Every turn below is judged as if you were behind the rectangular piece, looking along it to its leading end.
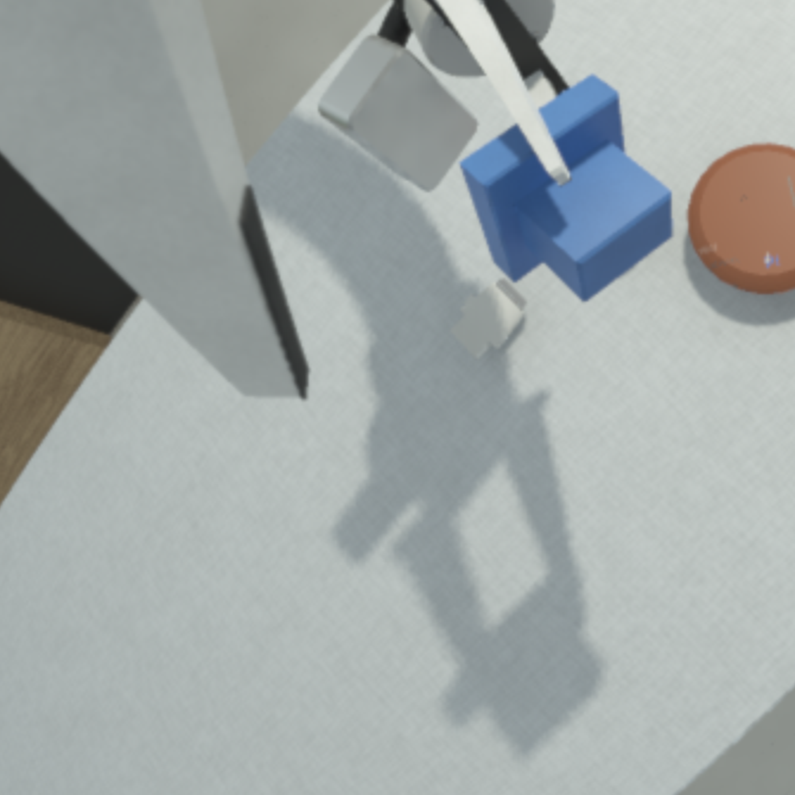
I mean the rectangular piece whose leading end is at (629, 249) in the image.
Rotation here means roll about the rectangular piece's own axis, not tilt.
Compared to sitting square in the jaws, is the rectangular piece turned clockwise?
No
